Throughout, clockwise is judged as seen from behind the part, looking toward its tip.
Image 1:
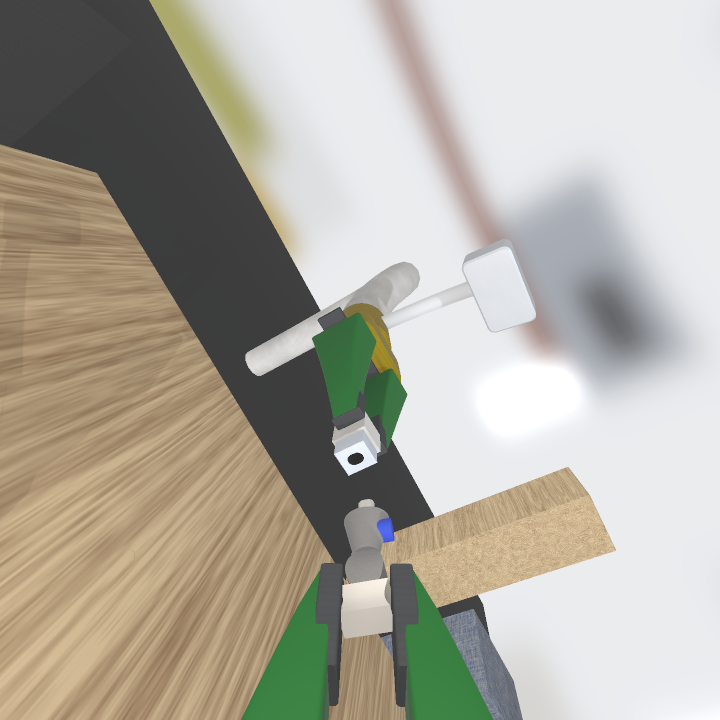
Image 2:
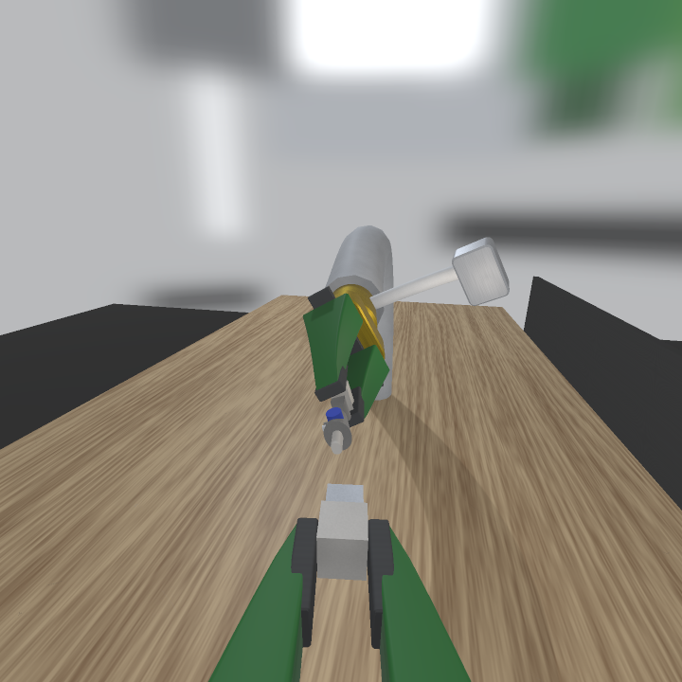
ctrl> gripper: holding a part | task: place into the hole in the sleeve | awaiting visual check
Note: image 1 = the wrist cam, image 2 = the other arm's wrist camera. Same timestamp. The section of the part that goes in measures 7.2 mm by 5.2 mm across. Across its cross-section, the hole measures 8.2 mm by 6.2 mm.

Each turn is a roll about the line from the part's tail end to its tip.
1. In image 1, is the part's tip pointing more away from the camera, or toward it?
away
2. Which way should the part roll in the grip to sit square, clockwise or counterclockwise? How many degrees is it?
13° clockwise
